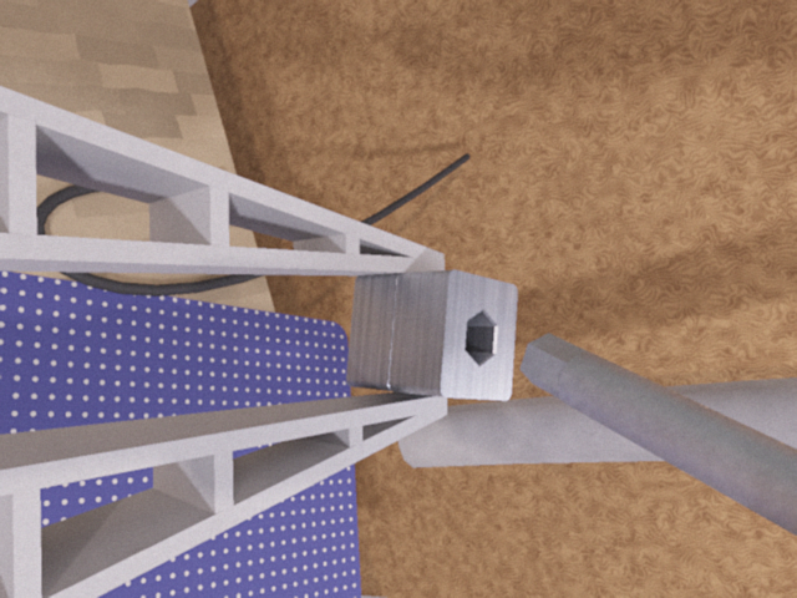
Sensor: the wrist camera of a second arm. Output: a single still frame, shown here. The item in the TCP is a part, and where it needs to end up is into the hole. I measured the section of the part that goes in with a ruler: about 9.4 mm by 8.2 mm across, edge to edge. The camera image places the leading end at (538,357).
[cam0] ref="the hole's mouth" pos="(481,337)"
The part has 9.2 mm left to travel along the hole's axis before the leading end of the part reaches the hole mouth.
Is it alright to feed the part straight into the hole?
Not yet. Tilt the part's back end 18° up in the image and 12° farther from the camera, pivoting on its leading end. Shift the part 3.0 mm up in the image and 4.3 mm closer to the camera. Then slide it straight in.
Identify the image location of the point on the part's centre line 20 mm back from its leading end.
(628,403)
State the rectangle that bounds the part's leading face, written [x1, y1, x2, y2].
[521, 336, 554, 377]
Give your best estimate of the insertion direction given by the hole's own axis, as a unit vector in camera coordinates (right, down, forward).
[-0.72, 0.01, 0.70]
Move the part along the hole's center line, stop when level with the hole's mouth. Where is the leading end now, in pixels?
(495,355)
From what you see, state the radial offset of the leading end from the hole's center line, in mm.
5.2
